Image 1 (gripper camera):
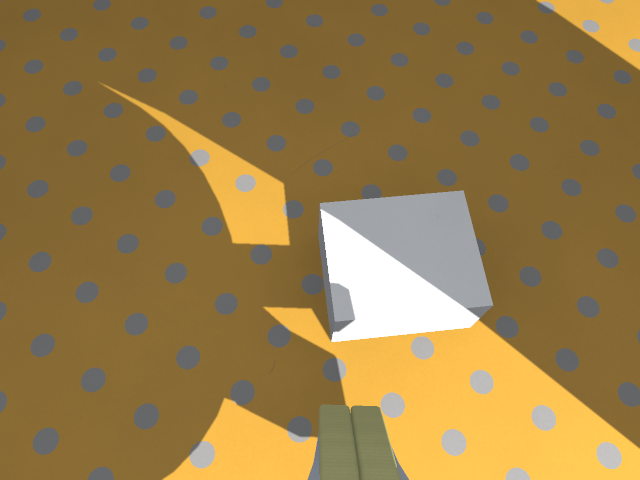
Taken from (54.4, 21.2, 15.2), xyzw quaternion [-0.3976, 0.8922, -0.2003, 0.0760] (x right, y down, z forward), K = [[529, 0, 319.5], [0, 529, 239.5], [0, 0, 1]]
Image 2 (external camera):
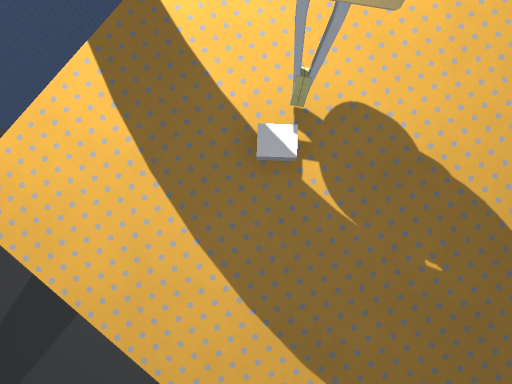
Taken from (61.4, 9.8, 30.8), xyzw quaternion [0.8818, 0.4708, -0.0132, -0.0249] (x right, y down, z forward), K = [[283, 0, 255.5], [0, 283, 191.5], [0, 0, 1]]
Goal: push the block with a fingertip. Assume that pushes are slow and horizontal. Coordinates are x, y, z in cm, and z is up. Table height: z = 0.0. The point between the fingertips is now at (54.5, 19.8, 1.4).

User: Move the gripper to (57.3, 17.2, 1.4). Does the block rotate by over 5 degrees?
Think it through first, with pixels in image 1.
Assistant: The push goes from (348, 438) to (344, 291).
In image 1, it goes mostly up.
The center of mass is at (396, 266). Projected to the push's height, it's at (398, 262).
The push's line passes left of the center of mass.
Pushing up, left of the center of mass, turns it clockwise.
Answer: Yes
